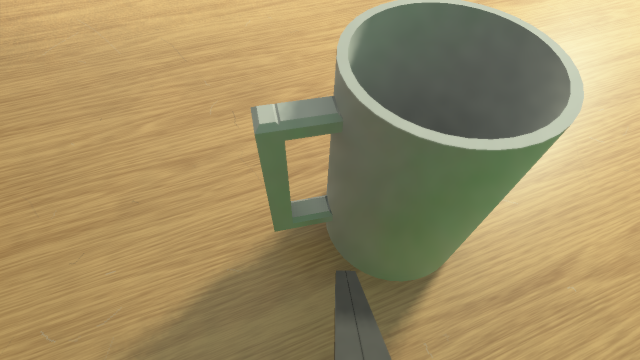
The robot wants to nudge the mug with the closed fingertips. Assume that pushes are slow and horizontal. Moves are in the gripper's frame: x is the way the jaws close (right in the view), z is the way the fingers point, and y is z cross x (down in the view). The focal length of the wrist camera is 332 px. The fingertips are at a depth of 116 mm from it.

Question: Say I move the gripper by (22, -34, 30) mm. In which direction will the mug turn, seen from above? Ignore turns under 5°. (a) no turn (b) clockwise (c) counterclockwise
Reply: a

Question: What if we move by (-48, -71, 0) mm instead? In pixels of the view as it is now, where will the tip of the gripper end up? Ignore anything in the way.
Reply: (206, 62)

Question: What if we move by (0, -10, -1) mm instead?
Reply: (347, 250)

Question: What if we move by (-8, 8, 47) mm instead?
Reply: (321, 252)
